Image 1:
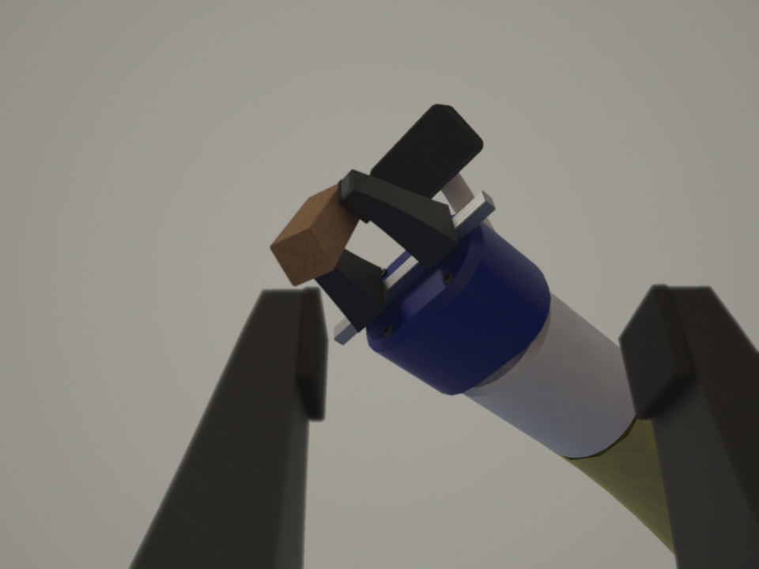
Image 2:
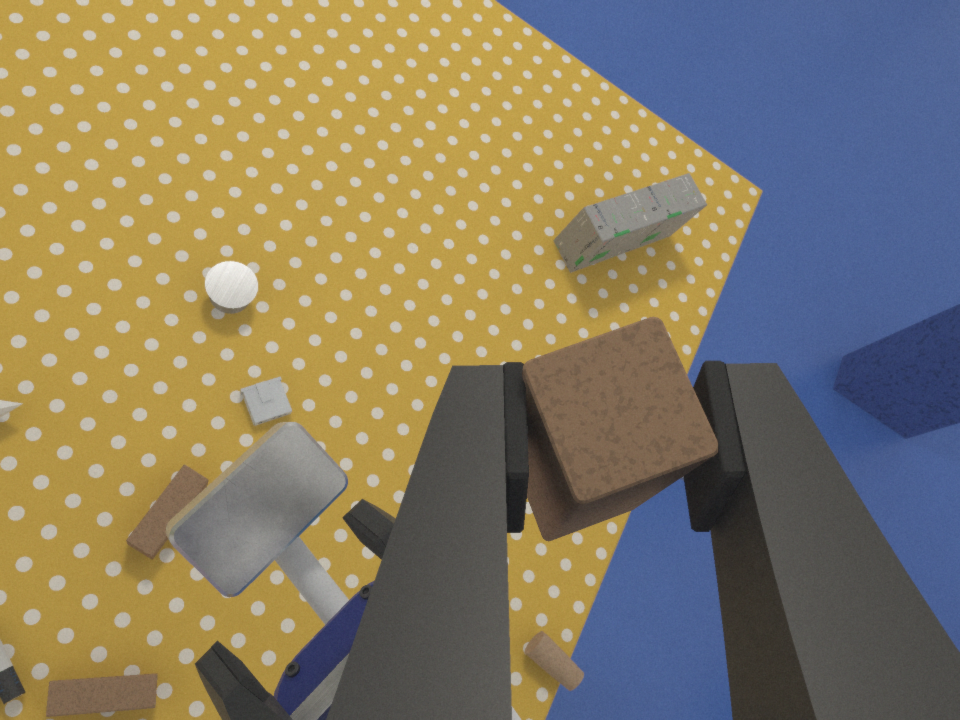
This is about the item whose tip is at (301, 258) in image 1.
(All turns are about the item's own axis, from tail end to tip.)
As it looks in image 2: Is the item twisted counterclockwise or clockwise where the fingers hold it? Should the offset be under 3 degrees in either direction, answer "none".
Counterclockwise
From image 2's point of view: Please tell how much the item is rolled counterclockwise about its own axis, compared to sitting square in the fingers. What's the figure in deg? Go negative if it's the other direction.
+20
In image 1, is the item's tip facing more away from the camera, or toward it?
Toward
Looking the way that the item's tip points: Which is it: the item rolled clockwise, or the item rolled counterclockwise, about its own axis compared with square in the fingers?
Counterclockwise
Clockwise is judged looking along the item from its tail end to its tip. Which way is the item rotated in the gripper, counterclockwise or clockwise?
Counterclockwise
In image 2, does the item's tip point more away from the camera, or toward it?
Away
